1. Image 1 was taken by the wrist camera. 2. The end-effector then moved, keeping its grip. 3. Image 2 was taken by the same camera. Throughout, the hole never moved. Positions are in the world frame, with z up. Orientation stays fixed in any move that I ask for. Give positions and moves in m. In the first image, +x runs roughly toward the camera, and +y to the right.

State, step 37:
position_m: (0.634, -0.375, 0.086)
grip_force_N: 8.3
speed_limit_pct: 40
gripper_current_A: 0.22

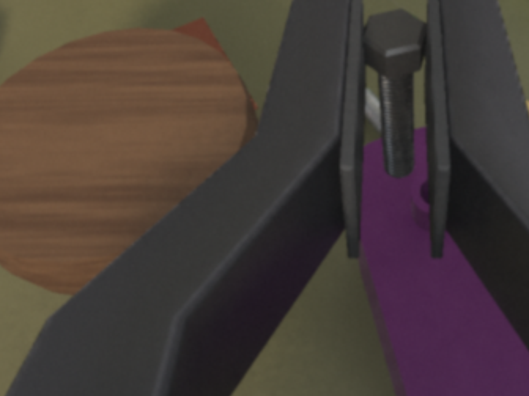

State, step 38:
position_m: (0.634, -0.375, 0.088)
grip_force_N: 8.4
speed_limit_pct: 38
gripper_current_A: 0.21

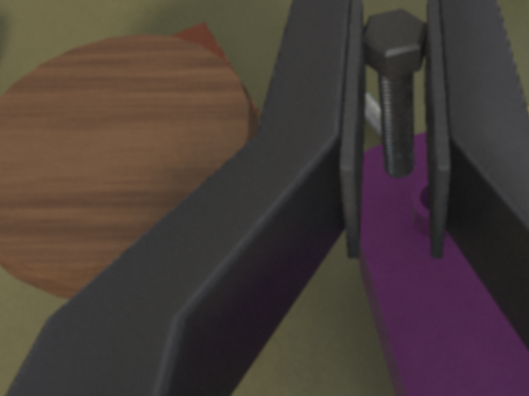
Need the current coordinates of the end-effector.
(0.634, -0.375, 0.088)
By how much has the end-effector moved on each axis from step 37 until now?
(0.000, 0.000, 0.002)
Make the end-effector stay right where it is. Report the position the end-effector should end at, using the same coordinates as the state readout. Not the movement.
(0.634, -0.375, 0.088)
